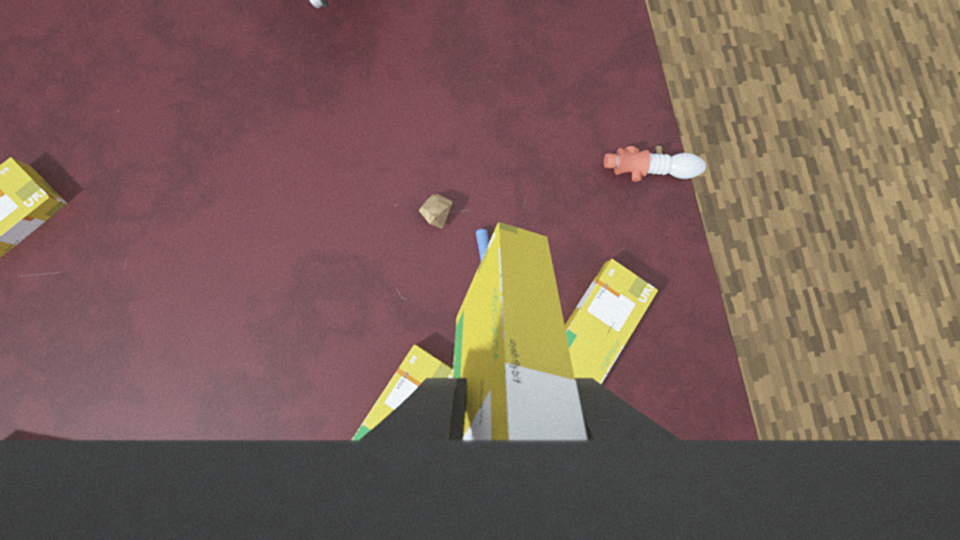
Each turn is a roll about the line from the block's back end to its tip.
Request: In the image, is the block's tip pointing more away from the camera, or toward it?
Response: away
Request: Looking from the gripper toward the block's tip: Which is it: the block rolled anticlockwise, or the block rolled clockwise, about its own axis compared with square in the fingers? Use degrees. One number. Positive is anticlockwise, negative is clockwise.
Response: -20
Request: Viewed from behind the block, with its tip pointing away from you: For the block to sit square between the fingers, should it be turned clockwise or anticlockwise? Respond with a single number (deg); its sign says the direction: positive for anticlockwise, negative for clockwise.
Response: 20
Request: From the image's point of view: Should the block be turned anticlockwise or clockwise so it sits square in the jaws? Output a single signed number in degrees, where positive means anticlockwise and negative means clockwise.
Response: 20
